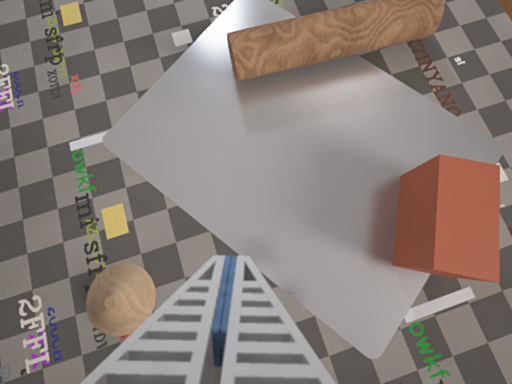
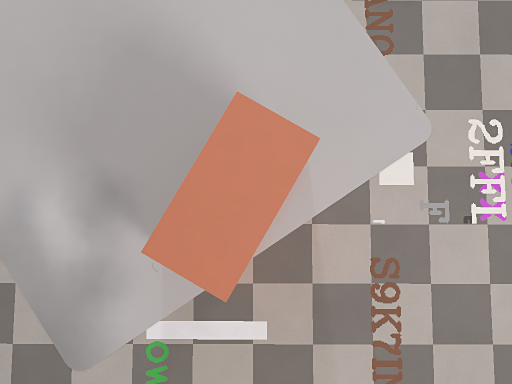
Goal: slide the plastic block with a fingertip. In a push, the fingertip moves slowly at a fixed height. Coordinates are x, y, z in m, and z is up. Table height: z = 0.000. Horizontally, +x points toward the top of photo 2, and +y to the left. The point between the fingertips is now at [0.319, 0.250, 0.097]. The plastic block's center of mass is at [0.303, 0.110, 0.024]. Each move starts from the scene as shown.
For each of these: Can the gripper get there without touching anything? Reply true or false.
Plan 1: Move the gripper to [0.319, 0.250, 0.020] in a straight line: true
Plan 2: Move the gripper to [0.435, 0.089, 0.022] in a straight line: true
